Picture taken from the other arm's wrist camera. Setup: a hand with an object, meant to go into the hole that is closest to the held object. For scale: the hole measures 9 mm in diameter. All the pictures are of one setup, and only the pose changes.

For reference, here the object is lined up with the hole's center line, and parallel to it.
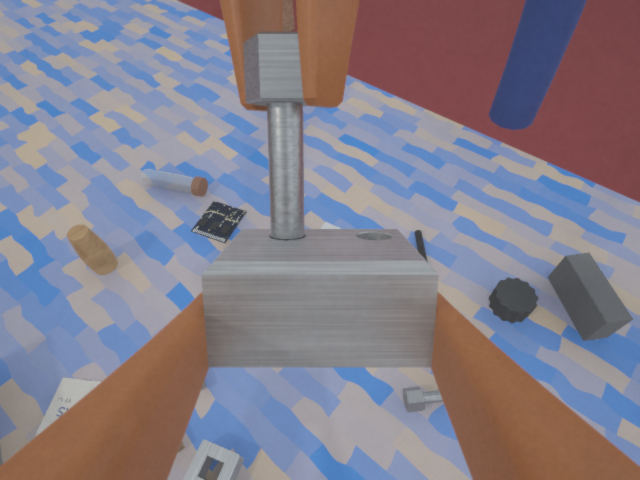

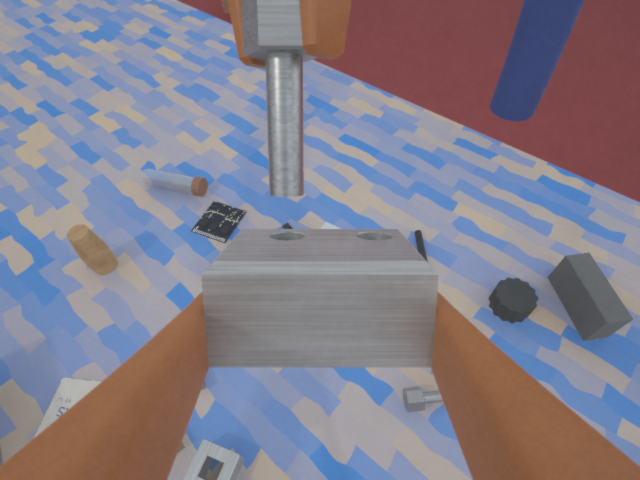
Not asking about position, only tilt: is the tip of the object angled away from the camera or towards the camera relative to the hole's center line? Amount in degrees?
0°

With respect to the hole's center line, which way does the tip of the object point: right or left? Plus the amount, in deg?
0°

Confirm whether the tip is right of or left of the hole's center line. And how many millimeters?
0.0 mm

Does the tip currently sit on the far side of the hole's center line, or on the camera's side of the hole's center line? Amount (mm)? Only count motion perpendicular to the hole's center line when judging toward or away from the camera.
0.0 mm

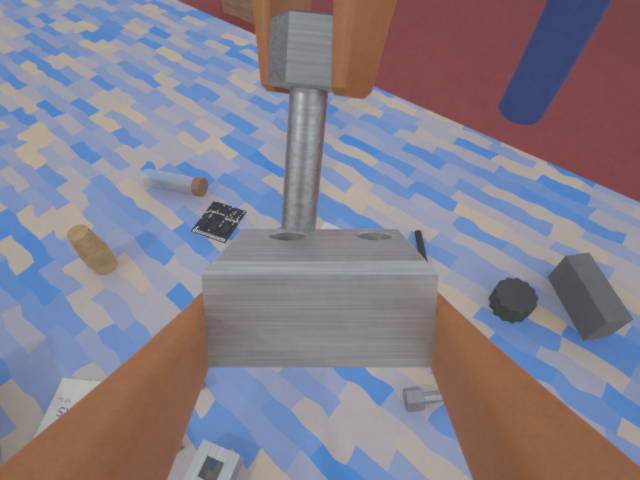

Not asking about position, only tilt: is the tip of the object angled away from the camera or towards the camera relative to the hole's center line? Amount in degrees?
Away, 4°

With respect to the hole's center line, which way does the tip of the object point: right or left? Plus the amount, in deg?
Left, 5°

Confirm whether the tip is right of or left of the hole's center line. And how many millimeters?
Right, 2.6 mm

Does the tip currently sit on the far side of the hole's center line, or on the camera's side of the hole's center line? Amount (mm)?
Camera's side, 3.7 mm

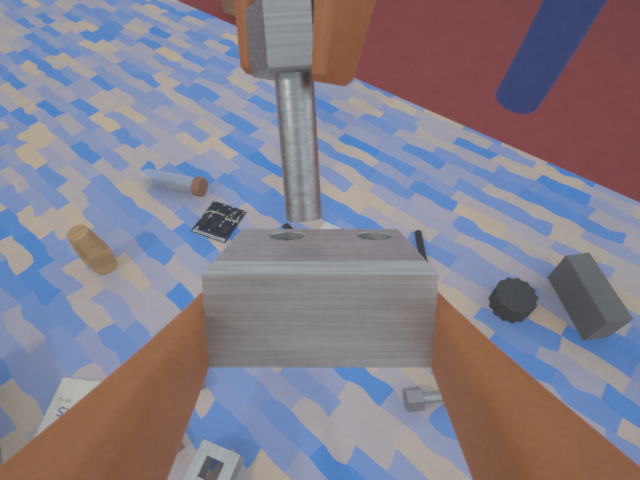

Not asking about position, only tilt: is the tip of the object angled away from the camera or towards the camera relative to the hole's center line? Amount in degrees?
0°

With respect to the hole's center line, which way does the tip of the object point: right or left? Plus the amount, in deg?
Right, 3°

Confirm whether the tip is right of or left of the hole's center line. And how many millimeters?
Right, 4.0 mm

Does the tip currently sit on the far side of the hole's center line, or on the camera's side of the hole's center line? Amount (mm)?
Camera's side, 5.9 mm

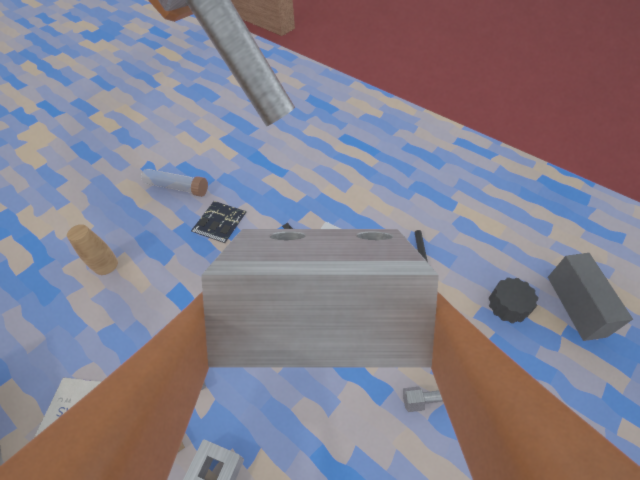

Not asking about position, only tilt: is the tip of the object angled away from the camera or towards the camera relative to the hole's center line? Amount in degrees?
Away, 8°

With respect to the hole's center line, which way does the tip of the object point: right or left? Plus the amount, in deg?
Right, 32°

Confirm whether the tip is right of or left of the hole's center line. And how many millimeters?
Left, 1.1 mm

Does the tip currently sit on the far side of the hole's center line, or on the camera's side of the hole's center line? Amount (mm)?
Far side, 4.1 mm
